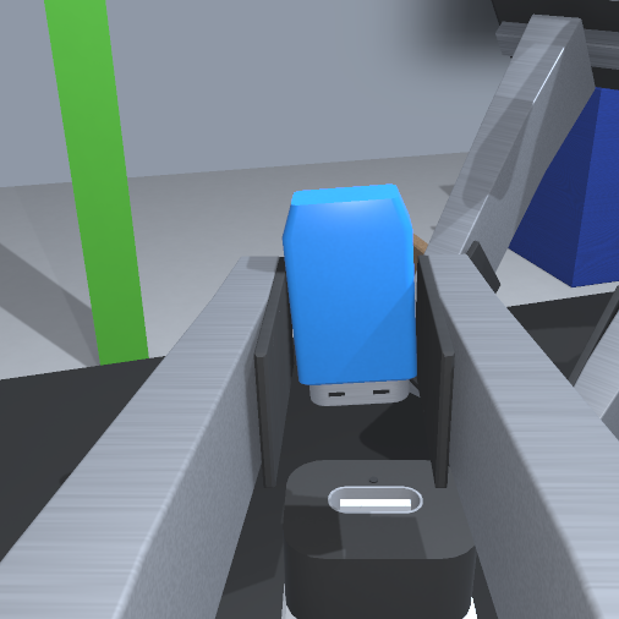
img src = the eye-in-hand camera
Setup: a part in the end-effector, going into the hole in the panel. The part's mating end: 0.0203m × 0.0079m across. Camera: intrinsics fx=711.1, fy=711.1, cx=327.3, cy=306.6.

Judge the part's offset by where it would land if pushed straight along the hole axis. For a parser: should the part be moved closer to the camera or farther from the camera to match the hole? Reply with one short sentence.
It should be moved farther from the camera.
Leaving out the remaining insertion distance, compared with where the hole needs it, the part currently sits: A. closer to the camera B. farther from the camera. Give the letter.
A
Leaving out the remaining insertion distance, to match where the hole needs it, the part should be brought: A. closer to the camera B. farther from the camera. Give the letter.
B
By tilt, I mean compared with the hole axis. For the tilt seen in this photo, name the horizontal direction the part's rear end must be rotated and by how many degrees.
Right, 4.5°
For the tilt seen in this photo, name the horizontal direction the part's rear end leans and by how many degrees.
Left, 4.5°
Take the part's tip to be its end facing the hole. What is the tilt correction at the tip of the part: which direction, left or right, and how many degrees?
Left, 4.5°
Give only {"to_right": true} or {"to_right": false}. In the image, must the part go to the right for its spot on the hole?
{"to_right": true}
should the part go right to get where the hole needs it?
yes
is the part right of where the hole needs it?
no
